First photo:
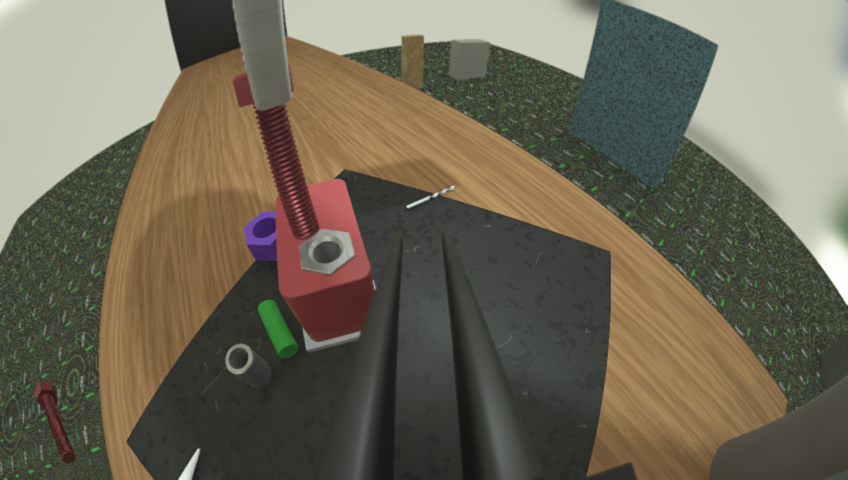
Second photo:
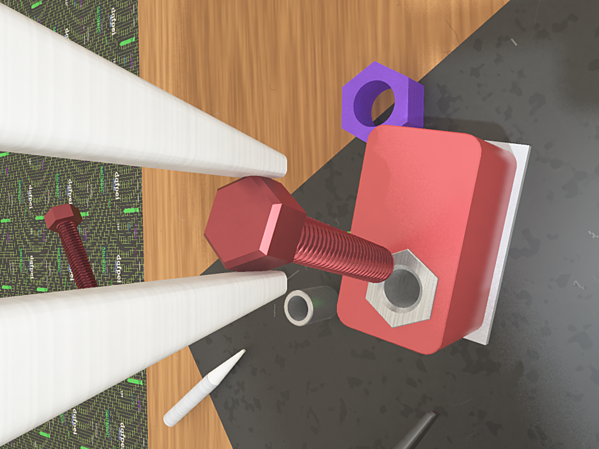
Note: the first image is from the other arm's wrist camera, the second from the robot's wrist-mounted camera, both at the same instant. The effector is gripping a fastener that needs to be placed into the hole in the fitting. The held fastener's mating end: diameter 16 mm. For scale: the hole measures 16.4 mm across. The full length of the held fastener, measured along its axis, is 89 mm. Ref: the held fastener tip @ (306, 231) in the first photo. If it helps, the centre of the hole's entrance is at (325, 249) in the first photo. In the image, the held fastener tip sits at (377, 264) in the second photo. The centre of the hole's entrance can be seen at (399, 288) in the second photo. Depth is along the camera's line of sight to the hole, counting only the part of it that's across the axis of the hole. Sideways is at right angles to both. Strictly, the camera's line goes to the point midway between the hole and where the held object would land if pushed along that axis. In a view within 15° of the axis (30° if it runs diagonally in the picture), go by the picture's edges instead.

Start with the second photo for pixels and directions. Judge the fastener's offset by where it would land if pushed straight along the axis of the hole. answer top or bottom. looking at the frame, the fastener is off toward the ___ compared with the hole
top

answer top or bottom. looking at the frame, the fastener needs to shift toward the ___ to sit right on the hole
bottom

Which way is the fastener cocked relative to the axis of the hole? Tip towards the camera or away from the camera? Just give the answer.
Away

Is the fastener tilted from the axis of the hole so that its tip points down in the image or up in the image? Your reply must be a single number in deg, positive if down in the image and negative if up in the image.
11

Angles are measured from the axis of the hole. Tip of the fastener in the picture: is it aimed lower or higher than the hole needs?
lower

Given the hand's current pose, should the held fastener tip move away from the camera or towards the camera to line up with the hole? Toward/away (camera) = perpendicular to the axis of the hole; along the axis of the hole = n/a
Towards

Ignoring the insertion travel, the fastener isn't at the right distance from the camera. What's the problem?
It's too far from the camera.
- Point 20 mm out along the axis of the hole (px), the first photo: (317, 223)
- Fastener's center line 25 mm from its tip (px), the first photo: (293, 192)
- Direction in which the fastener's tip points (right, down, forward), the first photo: [0.07, 0.79, 0.61]
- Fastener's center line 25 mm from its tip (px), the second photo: (348, 255)
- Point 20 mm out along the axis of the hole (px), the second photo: (377, 294)
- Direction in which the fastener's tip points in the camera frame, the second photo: [0.56, 0.20, 0.80]
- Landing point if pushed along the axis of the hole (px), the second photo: (386, 263)
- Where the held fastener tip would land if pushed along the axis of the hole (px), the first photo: (310, 241)
